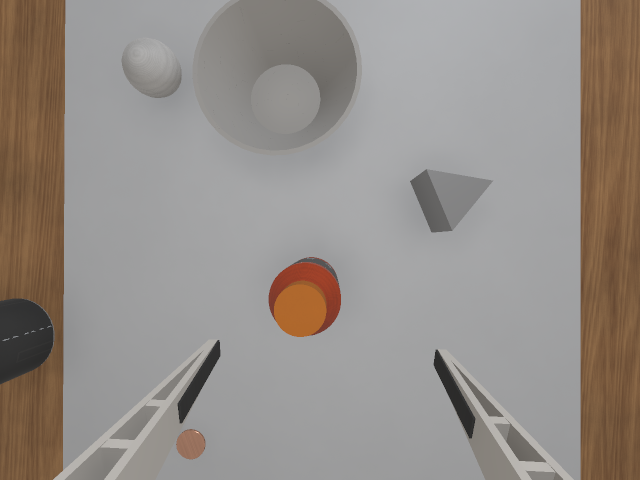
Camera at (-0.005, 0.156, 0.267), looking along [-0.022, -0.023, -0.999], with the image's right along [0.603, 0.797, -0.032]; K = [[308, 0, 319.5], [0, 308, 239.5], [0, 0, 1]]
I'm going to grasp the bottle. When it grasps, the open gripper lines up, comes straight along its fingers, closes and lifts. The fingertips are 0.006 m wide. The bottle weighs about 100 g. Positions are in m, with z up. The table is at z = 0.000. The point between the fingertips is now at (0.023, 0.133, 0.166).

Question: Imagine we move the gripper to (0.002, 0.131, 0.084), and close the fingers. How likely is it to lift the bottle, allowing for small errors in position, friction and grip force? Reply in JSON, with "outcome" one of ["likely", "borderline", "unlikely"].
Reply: {"outcome": "borderline"}

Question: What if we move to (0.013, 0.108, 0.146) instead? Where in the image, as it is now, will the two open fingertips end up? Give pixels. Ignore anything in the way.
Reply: (173, 348) and (349, 356)

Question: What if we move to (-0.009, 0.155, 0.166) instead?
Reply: (214, 231) and (428, 238)
